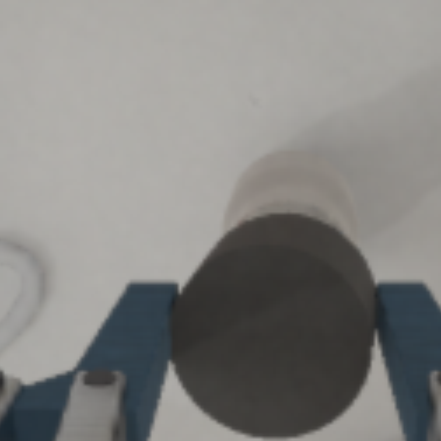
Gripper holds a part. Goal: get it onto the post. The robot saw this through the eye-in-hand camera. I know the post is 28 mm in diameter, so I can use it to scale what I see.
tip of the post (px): (288, 264)
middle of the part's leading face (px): (286, 301)
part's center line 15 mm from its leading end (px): (276, 327)
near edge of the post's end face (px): (292, 203)
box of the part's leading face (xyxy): [197, 213, 376, 385]
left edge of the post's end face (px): (226, 261)
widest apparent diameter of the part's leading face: 181 px
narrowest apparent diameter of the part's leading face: 171 px
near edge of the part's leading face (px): (291, 213)
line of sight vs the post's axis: 15.3°
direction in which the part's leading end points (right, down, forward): [0.12, -0.27, 0.95]

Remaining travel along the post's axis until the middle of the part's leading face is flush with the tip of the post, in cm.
Can't tell exactly from this far: roughly 2 to 4.2 cm. A closer look would help.
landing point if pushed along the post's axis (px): (288, 261)
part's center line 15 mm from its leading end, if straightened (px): (284, 327)

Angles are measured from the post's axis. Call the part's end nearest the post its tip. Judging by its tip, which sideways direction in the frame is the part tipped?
Right

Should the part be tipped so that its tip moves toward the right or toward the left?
Its tip should move toward the left.
